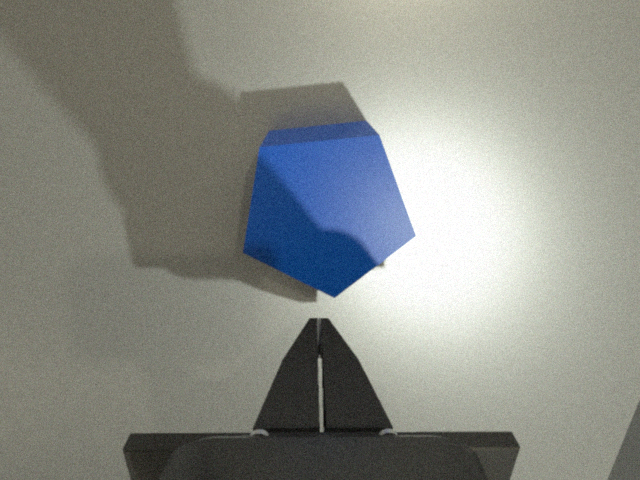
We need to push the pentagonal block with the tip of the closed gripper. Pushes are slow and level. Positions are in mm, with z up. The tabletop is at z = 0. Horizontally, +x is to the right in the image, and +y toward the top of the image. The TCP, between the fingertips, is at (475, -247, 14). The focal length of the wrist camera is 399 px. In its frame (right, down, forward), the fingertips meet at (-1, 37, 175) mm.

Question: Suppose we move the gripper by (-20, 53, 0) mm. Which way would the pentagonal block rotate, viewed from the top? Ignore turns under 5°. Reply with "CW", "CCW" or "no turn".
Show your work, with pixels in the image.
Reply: The push goes from (318, 324) to (266, 211).
In the image, it goes mostly up.
The center of mass is at (325, 202).
The push's line passes left of the center of mass.
Pushing up, left of the center of mass, turns it clockwise.
Answer: CW
